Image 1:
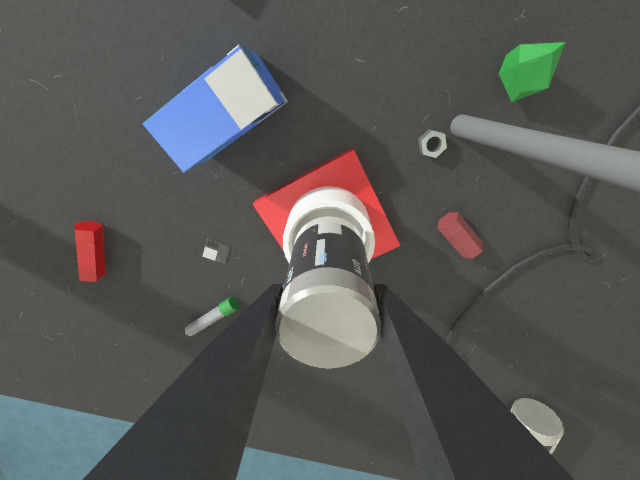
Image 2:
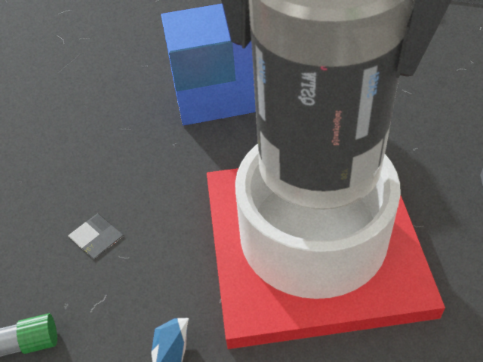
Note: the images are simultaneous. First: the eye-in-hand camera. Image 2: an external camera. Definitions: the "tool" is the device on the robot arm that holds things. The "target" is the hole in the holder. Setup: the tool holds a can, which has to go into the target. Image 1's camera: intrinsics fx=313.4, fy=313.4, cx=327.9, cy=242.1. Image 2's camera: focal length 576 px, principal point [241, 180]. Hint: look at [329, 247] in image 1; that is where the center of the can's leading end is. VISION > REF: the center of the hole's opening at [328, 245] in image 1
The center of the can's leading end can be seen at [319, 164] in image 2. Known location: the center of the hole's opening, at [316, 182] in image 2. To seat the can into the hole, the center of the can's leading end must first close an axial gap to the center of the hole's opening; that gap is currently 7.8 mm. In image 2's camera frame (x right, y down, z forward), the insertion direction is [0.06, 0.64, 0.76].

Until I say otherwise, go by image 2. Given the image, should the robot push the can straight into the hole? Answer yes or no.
Yes. It's lined up and straight, so guide it straight in.
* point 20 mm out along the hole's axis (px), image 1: [328, 259]
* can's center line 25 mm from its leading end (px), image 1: [328, 267]
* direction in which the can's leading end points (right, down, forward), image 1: [0.01, -0.43, 0.90]
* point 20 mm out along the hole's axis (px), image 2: [319, 145]
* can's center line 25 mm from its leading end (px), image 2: [322, 114]
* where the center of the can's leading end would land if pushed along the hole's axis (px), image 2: [318, 178]
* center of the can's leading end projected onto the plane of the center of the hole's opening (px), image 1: [329, 242]
